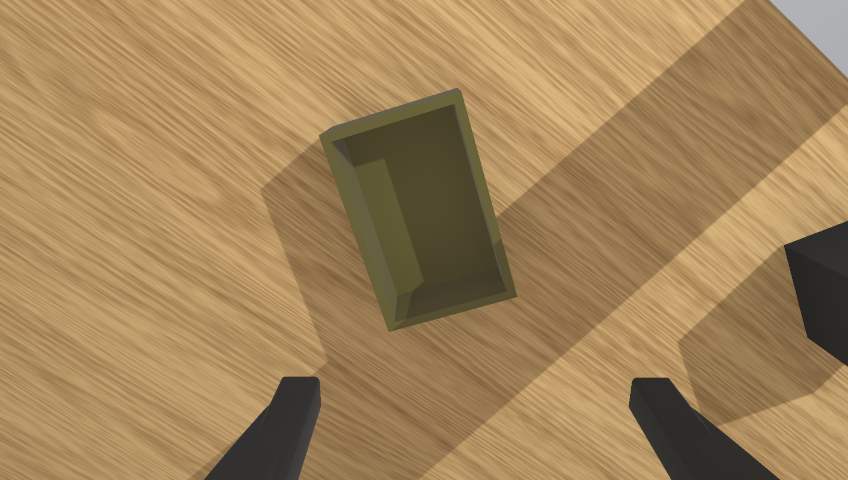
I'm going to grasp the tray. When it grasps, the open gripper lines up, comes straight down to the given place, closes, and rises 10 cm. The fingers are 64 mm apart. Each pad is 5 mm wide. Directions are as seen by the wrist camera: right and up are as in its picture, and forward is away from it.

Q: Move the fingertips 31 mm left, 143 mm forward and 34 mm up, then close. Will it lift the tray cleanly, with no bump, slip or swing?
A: Yes

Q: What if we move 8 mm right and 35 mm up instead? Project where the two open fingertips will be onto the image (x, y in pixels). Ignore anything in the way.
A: (359, 224) and (668, 224)

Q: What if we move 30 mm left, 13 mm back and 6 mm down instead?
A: (144, 445) and (490, 446)
